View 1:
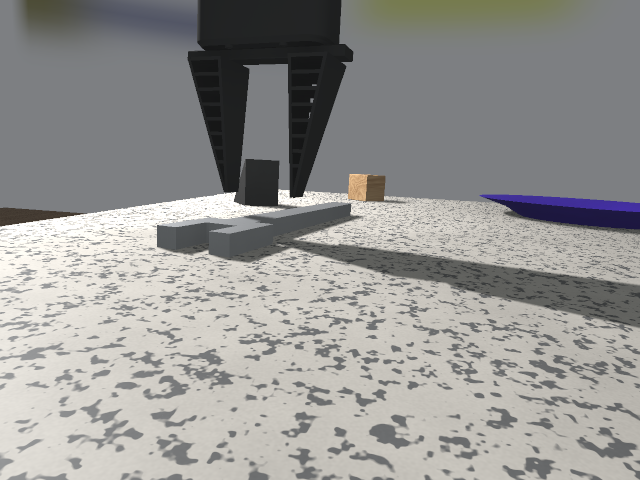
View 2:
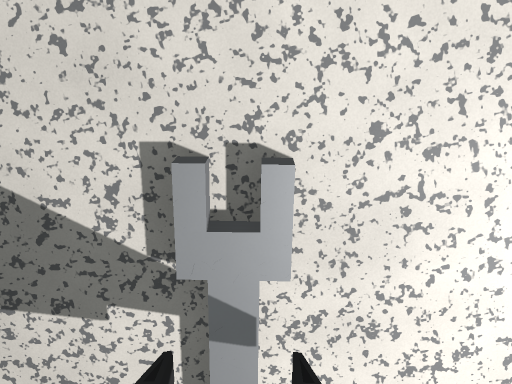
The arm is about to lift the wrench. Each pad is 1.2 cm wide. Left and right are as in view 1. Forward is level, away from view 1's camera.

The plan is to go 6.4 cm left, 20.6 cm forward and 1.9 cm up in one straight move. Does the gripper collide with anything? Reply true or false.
true
